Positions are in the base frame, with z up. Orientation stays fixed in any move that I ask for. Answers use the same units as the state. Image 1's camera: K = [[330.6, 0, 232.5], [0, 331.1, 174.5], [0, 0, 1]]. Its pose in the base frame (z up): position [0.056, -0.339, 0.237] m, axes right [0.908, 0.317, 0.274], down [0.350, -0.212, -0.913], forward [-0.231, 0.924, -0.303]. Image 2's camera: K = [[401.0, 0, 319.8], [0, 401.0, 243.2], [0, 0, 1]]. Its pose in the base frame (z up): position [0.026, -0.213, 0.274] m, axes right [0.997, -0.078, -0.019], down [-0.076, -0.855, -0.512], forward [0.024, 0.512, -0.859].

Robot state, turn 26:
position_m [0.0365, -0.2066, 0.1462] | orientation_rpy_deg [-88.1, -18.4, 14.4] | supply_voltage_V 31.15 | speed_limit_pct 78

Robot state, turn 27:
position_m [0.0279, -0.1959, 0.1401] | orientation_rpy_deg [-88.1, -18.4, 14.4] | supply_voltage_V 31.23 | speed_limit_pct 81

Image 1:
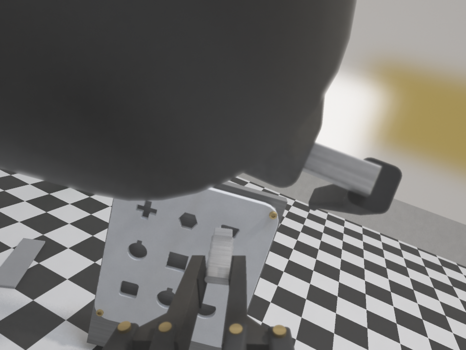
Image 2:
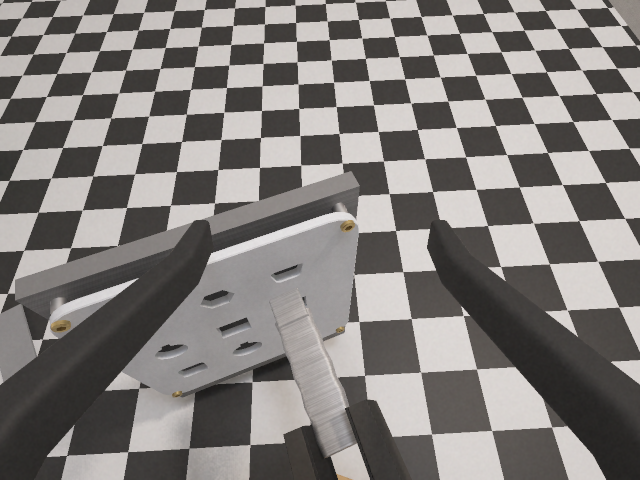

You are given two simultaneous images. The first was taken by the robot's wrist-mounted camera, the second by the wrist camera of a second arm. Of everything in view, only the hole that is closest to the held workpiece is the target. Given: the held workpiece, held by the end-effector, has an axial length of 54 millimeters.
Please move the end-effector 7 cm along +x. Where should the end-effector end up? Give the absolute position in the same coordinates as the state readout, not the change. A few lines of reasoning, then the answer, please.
Now at [0.0279, -0.1959, 0.1401]
Move by [0.0700, 0.0000, 0.0000]
x: 0.0279 + 0.0700 = 0.0979
y: -0.1959 + 0.0000 = -0.1959
z: 0.1401 + 0.0000 = 0.1401
Answer: [0.0979, -0.1959, 0.1401]
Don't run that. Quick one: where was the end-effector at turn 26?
[0.0365, -0.2066, 0.1462]
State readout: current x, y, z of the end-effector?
[0.0279, -0.1959, 0.1401]
